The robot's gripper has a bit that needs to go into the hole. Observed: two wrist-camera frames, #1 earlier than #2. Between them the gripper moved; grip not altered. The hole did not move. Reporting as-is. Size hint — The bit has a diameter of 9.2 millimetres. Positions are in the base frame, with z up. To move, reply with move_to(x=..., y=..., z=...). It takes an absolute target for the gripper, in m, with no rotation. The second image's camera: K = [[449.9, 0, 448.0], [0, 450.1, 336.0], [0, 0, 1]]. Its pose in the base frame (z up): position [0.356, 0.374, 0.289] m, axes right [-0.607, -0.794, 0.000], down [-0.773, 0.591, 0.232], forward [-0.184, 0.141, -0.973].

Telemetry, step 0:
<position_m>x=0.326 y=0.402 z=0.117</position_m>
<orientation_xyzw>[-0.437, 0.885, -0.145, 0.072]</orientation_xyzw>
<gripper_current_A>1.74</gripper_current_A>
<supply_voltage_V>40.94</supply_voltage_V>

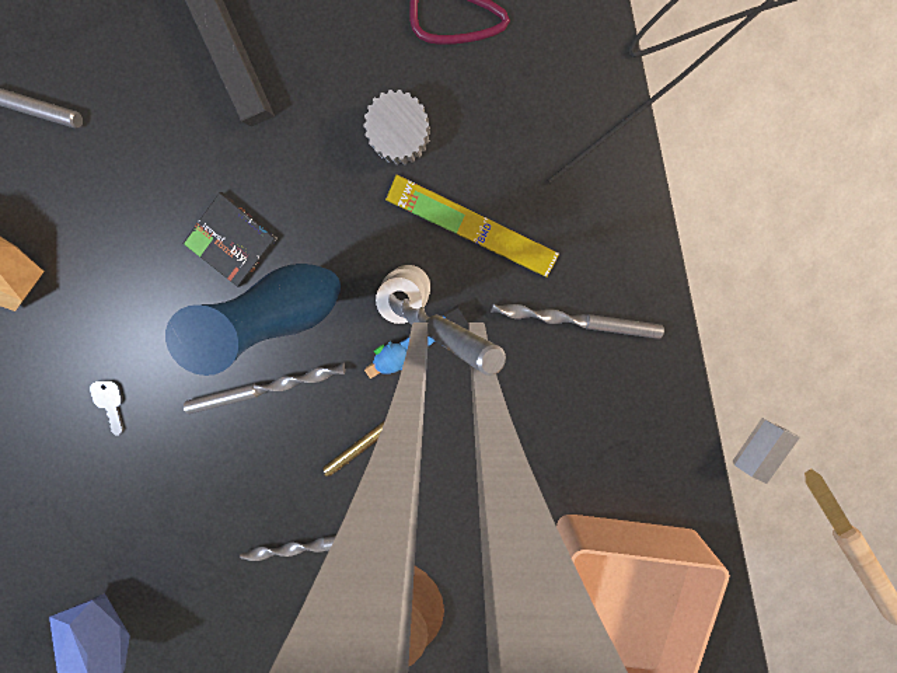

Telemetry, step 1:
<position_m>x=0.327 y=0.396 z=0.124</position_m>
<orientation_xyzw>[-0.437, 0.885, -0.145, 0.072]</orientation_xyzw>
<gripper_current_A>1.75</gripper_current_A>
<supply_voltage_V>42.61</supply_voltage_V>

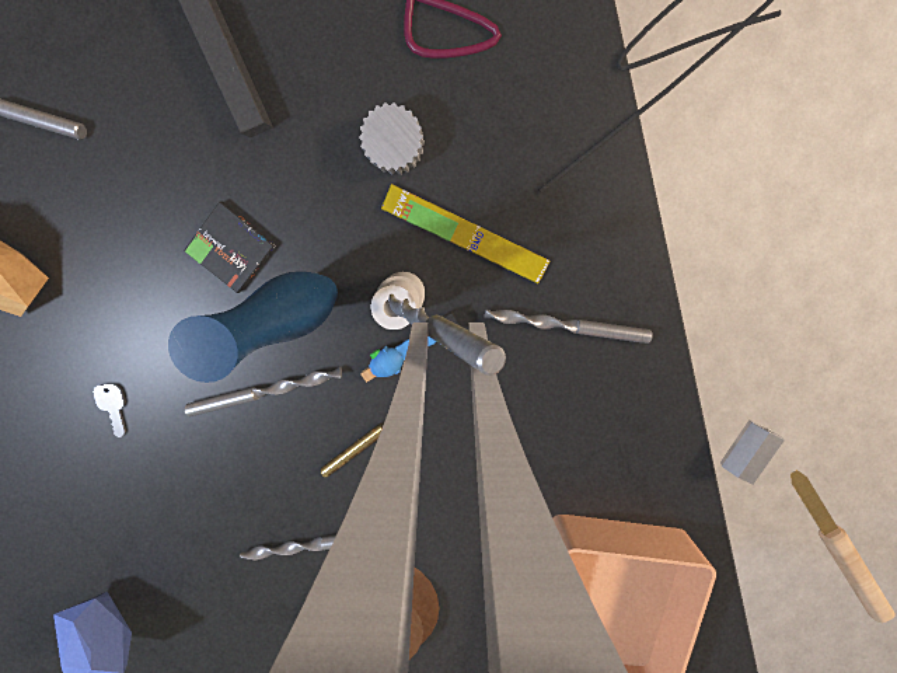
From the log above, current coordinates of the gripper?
x=0.327 y=0.396 z=0.124
